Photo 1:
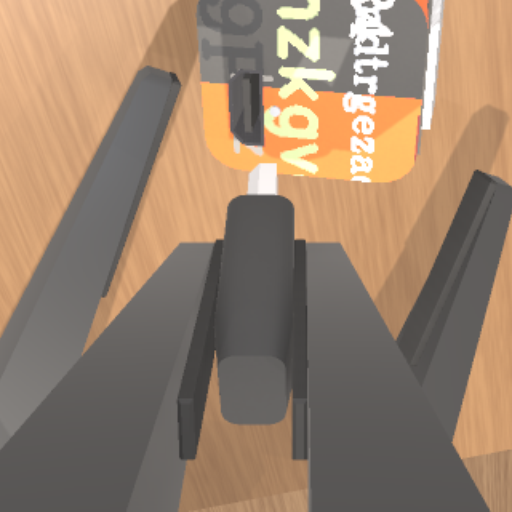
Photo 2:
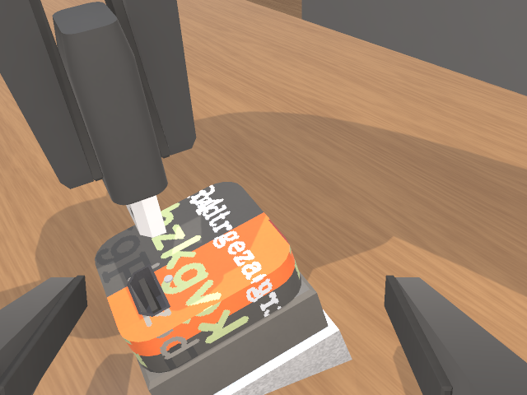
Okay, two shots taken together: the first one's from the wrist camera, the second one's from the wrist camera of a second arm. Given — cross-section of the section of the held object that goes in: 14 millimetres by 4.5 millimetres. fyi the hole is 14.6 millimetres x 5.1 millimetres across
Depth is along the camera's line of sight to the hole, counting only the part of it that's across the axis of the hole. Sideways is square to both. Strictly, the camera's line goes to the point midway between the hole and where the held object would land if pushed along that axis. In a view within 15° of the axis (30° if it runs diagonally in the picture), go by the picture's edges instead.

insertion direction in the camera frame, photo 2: [0.28, 0.75, 0.60]
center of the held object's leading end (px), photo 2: (144, 217)
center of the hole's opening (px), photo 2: (146, 291)
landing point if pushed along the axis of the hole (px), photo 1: (285, 132)
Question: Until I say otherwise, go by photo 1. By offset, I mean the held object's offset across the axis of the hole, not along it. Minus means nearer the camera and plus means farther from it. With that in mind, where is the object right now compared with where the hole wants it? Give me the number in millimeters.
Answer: +2.0 mm
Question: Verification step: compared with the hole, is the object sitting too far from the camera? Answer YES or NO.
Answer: YES
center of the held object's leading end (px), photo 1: (263, 196)
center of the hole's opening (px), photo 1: (246, 108)
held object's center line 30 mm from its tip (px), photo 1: (255, 335)
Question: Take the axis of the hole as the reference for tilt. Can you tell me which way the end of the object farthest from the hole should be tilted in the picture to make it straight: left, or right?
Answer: Left
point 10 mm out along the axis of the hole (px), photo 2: (127, 259)
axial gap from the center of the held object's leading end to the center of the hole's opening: 20.1 mm
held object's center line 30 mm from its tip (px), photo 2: (100, 72)
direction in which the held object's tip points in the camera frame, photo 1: [0.00, -0.56, 0.83]
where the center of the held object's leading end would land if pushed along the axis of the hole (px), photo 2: (182, 287)
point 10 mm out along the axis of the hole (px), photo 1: (233, 137)
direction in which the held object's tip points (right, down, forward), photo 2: [0.12, 0.80, 0.59]
